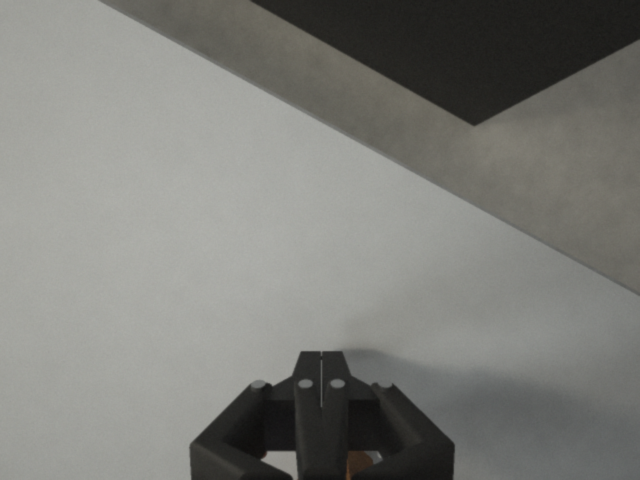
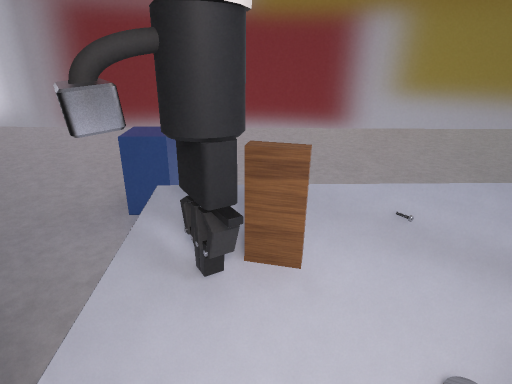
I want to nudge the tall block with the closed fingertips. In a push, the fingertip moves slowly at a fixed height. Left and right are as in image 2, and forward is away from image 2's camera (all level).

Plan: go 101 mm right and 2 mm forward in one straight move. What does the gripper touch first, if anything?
The tall block
